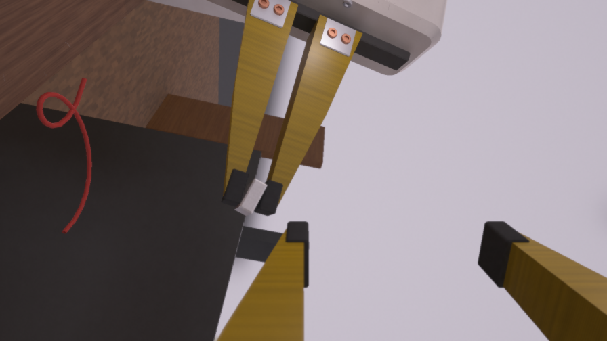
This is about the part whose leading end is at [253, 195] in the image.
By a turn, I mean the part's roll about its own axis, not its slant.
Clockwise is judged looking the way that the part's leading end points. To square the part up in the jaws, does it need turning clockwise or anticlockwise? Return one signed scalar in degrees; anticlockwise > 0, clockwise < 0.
-12
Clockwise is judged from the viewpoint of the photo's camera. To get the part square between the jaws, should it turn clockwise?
No
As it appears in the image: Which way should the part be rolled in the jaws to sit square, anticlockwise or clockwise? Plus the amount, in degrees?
Anticlockwise, 12 degrees
